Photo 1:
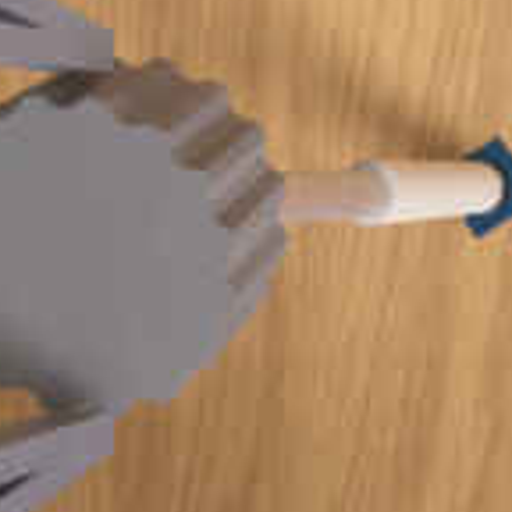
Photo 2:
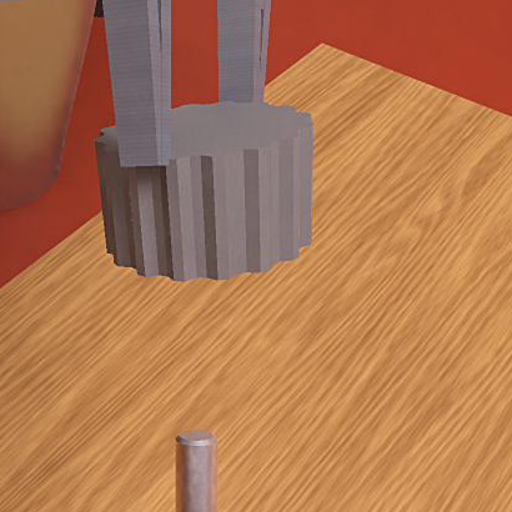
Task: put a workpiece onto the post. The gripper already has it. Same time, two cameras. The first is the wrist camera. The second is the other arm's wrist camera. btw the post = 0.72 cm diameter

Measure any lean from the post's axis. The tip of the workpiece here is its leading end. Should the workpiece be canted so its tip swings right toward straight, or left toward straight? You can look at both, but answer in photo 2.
Left
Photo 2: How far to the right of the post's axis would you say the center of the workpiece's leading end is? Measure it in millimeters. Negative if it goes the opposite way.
1.7
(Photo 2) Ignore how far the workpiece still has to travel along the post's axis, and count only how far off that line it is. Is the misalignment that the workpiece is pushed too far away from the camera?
No
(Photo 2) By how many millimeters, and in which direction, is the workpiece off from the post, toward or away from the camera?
0.8 mm toward the camera
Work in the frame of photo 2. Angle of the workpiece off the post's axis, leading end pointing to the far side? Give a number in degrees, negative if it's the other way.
16
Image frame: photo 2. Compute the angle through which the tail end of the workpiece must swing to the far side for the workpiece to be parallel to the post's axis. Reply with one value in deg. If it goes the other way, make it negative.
16
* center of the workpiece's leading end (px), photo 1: (142, 204)
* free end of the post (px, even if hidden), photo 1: (241, 198)
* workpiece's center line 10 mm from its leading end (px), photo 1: (105, 234)
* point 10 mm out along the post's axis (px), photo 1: (210, 200)
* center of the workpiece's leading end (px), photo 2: (207, 239)
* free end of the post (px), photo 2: (196, 435)
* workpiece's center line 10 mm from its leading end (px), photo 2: (204, 179)
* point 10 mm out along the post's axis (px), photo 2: (196, 378)
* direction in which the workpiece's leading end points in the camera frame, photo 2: [0.12, 0.88, 0.47]
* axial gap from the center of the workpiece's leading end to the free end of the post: 33.2 mm
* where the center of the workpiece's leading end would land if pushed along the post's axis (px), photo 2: (206, 436)
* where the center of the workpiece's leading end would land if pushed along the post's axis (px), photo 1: (256, 199)
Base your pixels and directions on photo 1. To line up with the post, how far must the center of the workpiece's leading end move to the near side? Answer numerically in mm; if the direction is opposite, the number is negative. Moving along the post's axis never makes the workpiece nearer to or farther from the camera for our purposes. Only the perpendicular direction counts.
-1.9
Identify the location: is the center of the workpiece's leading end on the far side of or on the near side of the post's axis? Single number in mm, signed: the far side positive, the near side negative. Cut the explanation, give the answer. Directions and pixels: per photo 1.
-1.9
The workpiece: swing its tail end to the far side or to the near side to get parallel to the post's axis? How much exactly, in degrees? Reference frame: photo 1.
3 deg to the far side
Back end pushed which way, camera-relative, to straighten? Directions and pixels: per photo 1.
Away from the camera.
